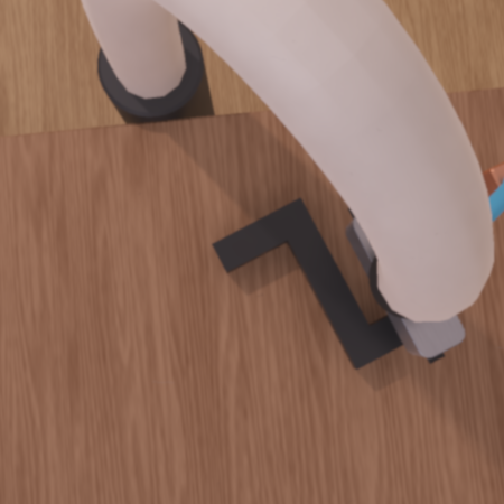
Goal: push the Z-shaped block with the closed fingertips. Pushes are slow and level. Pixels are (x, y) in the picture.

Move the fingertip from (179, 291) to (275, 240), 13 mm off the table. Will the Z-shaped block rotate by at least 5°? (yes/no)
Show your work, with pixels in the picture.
In the picture, it goes mostly right.
The center of mass is at (327, 283).
The push's line passes above the center of mass.
Pushing right, above the center of mass, turns it clockwise.
Answer: yes
